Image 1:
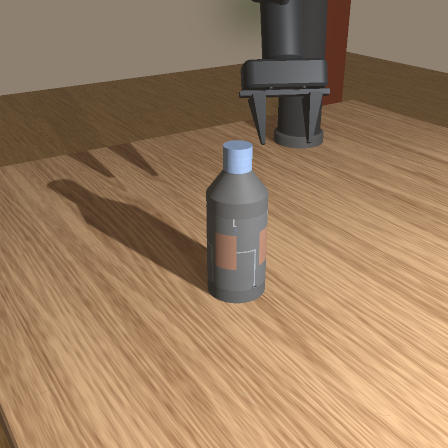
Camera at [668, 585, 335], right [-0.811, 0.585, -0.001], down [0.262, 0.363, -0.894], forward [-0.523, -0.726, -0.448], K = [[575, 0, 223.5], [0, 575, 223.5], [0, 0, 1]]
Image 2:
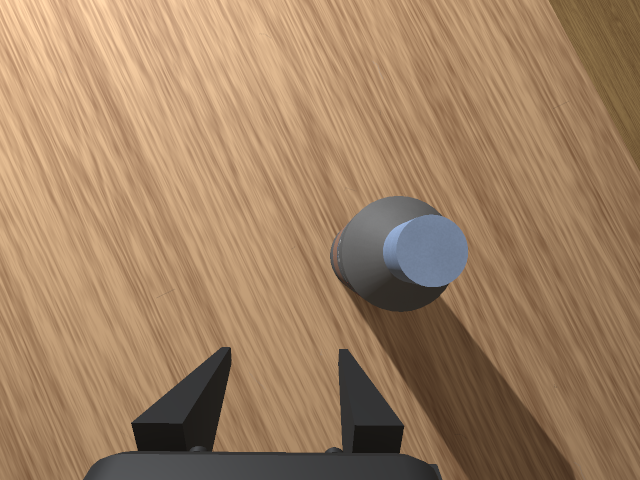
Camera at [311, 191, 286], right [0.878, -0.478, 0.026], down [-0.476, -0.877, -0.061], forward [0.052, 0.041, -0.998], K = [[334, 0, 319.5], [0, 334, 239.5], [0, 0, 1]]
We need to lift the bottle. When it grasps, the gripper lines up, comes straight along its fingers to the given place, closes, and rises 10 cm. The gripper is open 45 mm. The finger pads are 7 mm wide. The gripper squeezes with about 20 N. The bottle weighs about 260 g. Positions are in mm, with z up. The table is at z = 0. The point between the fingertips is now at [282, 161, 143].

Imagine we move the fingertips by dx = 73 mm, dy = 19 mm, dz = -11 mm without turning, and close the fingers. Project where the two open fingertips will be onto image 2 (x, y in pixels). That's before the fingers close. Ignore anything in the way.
[357, 233] and [453, 235]

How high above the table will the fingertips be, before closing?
132 mm

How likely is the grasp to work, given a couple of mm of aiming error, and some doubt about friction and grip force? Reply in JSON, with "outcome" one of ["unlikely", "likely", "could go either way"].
{"outcome": "likely"}

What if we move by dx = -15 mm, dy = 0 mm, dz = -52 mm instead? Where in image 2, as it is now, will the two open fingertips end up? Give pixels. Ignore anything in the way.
[229, 341] and [307, 343]

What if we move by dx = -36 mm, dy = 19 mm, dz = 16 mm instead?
[108, 368] and [231, 370]
